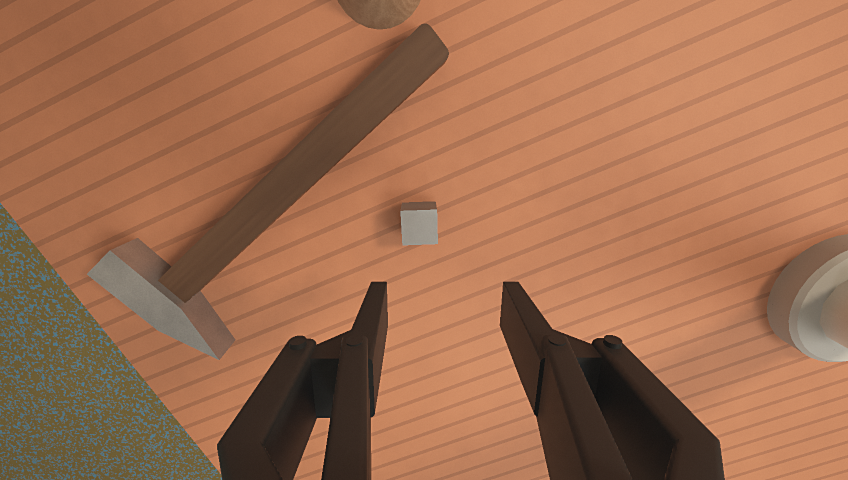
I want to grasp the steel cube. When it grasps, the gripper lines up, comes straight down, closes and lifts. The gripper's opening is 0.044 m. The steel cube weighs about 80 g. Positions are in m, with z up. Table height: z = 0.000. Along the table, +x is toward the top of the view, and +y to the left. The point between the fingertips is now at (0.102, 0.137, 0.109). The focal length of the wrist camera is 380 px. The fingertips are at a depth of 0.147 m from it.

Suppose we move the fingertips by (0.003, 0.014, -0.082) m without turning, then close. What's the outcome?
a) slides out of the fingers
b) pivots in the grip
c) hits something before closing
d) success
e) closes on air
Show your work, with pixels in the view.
Open fingertips: (374, 232) and (449, 232)
Their height above the table: 0.027 m
Way in: clear.
Between the pads: nothing. They close 0.005 m short of it.
Answer: e
